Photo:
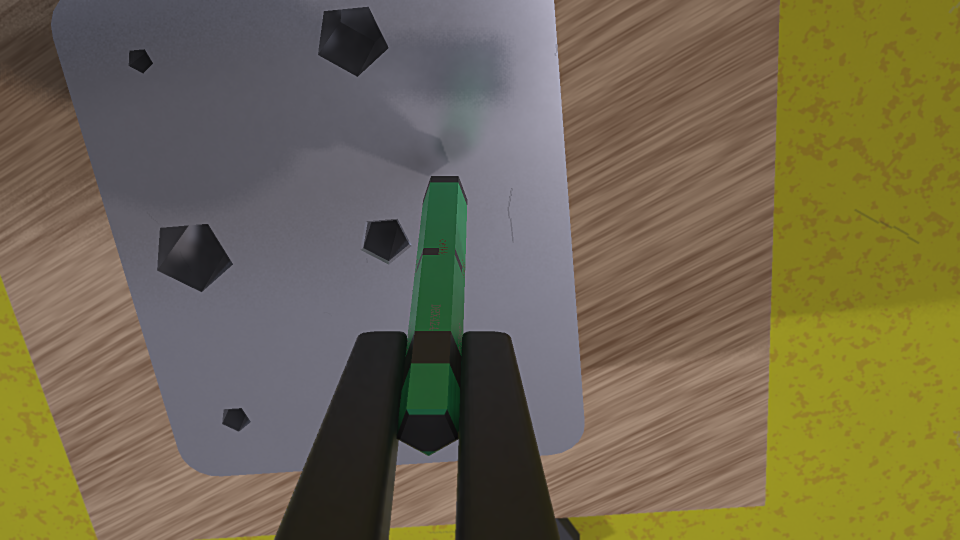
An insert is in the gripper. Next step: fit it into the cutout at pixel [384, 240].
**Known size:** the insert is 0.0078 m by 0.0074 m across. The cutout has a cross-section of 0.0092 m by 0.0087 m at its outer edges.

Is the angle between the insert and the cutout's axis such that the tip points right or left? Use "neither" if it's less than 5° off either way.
neither
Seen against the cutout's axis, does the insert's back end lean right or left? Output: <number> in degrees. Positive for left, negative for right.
-2.7
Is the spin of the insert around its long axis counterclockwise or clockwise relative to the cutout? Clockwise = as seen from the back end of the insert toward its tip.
clockwise
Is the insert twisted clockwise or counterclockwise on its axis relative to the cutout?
clockwise
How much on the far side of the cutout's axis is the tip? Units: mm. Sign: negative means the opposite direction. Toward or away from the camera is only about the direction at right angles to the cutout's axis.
-18.0
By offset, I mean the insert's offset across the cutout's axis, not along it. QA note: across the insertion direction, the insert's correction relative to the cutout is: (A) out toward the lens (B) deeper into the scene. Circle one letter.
B
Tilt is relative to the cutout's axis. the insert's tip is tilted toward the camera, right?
yes
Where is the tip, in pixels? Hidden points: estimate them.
(445, 191)
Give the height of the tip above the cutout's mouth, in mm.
12.1 mm
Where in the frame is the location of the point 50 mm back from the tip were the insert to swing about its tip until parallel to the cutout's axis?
(419, 340)
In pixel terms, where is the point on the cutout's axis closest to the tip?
(376, 268)
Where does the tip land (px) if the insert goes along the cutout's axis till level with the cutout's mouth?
(449, 166)
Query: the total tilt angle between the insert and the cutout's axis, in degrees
4.2°
